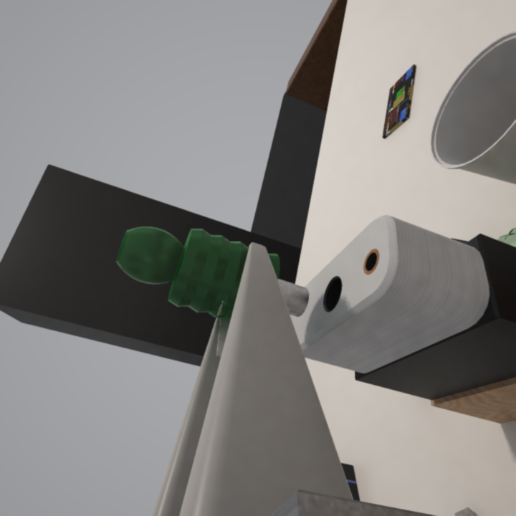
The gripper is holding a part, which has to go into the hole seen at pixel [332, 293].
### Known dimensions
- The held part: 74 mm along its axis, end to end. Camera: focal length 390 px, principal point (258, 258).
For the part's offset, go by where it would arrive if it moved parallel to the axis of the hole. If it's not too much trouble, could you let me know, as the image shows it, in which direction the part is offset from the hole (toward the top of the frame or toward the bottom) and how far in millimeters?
Toward the bottom of the frame, 7 mm
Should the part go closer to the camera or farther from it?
Closer
